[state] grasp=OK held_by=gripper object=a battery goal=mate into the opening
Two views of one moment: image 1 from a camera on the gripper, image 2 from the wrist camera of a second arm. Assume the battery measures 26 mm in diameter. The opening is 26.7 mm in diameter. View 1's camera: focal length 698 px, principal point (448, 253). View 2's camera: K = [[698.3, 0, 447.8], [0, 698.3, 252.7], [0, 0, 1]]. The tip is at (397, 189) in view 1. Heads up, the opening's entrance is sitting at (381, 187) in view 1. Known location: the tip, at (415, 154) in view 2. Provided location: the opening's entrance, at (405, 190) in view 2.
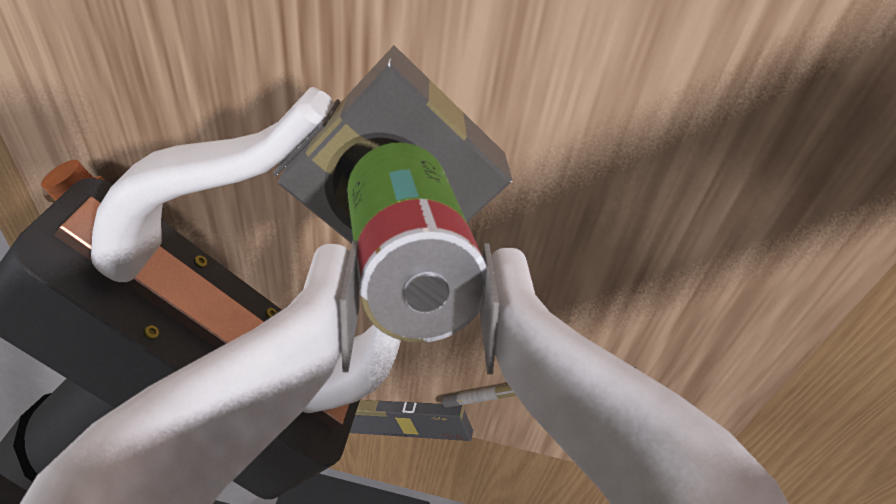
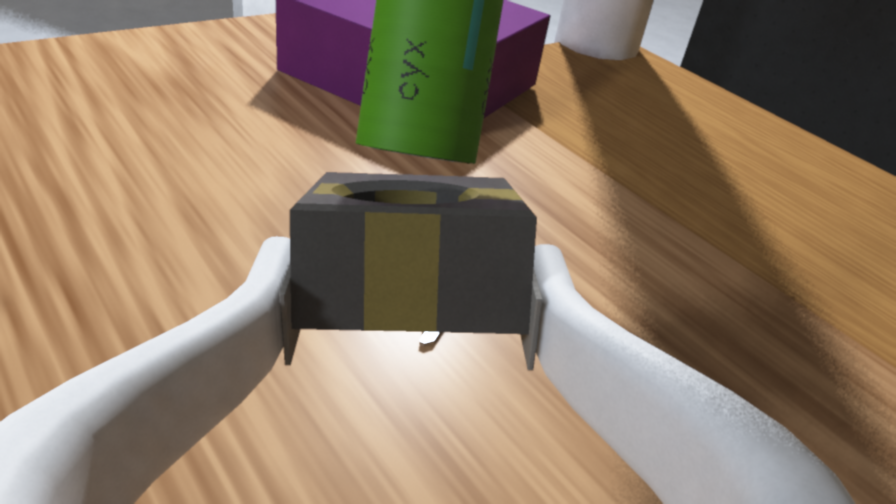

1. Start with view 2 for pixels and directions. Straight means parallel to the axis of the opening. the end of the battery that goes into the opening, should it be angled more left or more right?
right
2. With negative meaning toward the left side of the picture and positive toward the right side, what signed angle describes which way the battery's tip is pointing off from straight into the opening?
-7.5°
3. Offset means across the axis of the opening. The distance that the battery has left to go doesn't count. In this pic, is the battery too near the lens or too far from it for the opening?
Too far
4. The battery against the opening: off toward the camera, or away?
away
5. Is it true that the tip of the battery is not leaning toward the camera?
No
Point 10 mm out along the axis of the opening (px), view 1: (378, 201)
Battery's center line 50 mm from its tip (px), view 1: (426, 290)
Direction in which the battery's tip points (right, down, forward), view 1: [-0.18, -0.48, 0.86]
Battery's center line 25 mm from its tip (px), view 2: (434, 35)
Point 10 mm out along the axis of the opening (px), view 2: (406, 142)
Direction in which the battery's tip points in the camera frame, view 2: [-0.16, 0.97, 0.15]
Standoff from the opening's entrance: 7.1 mm
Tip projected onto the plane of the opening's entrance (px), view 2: (414, 187)
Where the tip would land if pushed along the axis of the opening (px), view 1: (398, 179)
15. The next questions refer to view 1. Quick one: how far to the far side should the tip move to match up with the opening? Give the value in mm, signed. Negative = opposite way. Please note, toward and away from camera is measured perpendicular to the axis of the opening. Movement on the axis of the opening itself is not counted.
3.0
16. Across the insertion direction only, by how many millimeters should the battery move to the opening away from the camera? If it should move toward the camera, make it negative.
+3.0 mm
